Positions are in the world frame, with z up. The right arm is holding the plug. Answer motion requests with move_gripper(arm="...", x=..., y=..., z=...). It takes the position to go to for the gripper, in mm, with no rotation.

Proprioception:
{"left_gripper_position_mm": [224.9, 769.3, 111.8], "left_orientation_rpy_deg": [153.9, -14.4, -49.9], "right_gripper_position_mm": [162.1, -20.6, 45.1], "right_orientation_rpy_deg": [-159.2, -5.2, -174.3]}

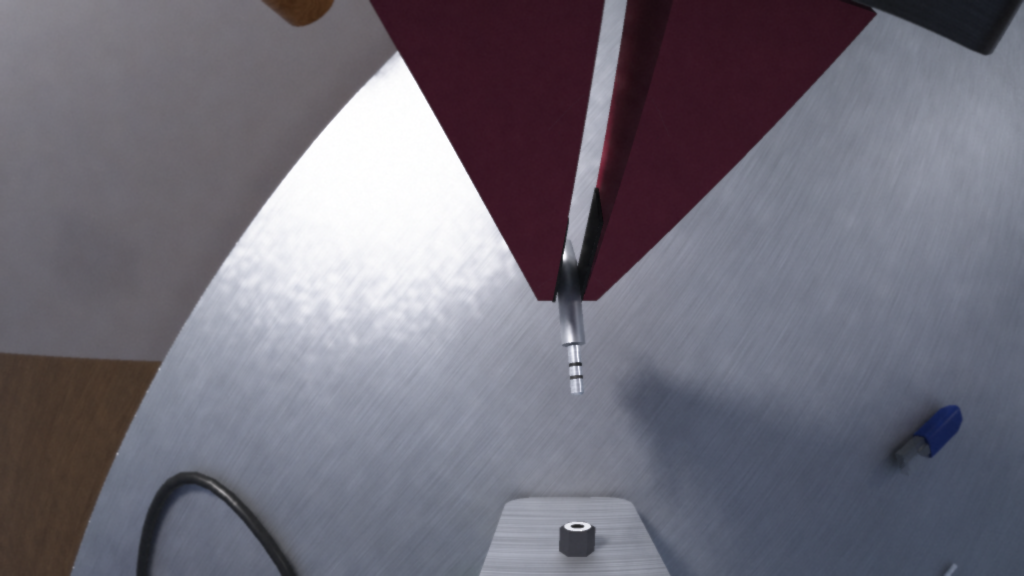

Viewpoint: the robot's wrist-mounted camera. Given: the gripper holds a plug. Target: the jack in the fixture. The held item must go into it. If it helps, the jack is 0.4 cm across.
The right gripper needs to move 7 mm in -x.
move_gripper(arm="right", x=155.1, y=-20.6, z=45.1)
